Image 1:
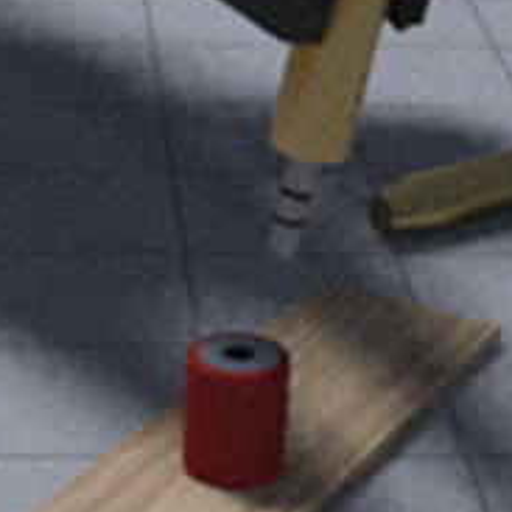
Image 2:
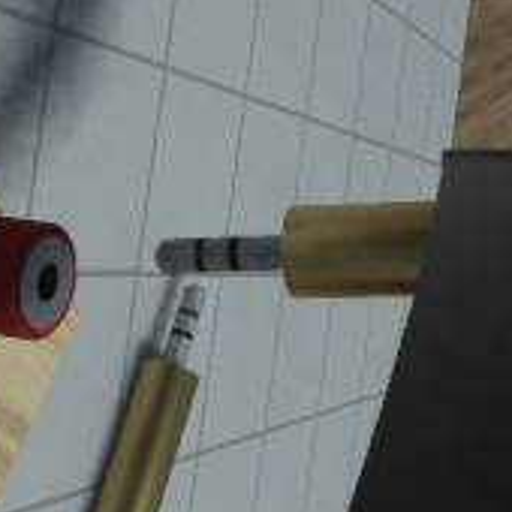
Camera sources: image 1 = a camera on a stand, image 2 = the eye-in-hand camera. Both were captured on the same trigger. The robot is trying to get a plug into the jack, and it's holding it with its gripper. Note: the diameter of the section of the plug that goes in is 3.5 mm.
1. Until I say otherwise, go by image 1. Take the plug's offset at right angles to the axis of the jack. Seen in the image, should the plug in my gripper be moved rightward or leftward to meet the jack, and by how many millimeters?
Leftward, 4.3 mm

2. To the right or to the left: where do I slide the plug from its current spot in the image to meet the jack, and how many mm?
To the left, 4.3 mm

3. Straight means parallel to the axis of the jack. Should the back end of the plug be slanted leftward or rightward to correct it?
It should be slanted leftward.

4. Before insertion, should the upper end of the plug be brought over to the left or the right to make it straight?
left

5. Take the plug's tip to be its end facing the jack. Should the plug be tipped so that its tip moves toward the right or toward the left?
Its tip should move toward the right.

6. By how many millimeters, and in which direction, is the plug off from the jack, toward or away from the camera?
1.1 mm away from the camera

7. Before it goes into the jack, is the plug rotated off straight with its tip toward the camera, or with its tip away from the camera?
It's rotated with its tip away from the camera.

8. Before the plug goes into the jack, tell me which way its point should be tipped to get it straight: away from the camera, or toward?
Toward
